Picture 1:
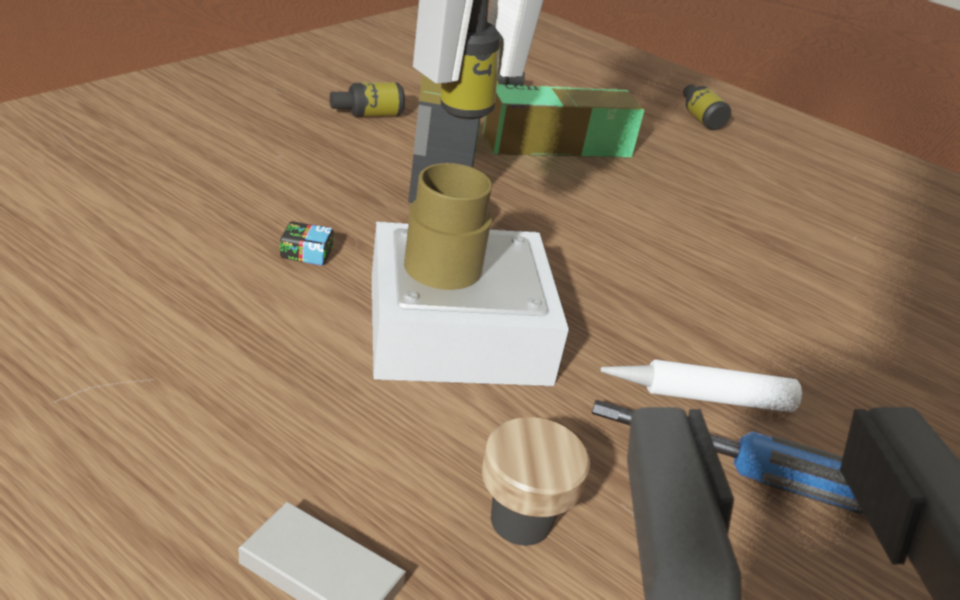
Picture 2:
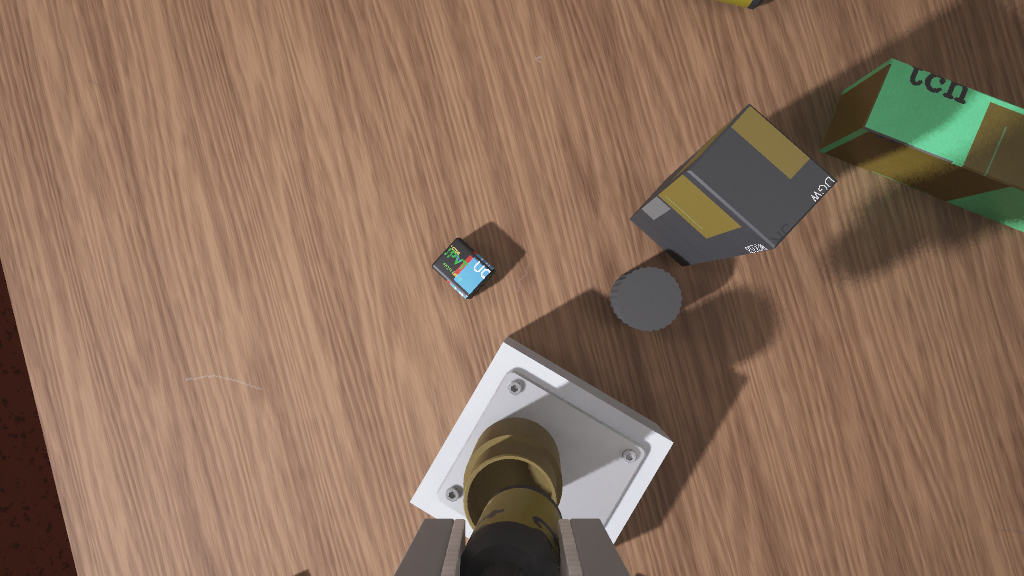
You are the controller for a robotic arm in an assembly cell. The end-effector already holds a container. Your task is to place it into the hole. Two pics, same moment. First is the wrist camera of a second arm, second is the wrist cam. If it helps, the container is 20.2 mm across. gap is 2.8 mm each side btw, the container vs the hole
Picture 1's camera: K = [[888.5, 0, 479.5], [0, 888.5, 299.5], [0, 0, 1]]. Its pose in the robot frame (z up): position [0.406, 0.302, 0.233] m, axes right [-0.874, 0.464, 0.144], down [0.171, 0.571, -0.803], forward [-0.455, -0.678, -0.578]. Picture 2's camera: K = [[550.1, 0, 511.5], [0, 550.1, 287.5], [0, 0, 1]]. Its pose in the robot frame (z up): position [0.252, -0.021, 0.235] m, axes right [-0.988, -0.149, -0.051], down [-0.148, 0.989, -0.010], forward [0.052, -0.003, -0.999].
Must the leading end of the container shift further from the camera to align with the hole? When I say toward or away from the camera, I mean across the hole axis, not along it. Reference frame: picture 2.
Yes
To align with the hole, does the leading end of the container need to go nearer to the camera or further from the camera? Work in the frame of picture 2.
Further
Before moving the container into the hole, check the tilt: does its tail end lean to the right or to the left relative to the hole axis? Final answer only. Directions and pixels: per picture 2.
Left
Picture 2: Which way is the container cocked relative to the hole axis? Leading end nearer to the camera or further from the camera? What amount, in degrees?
0 degrees
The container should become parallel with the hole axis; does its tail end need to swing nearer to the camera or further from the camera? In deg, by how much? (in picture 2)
0 degrees
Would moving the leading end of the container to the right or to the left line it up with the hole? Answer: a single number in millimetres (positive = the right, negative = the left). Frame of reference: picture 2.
-4.1
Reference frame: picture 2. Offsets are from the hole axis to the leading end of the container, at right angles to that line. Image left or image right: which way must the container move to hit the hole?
Image left
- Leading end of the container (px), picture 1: [467, 109]
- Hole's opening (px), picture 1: [455, 180]
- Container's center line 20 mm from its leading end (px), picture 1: [470, 58]
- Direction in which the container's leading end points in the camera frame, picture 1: [-0.06, 0.79, 0.61]
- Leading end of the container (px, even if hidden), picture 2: [523, 522]
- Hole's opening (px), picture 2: [510, 502]
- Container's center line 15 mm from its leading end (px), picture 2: [515, 549]
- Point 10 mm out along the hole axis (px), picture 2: [508, 515]
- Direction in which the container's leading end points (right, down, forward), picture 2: [0.14, 0.03, 0.99]
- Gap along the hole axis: 26.4 mm
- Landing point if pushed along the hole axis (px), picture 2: [526, 485]
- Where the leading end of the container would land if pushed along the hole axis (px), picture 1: [458, 172]
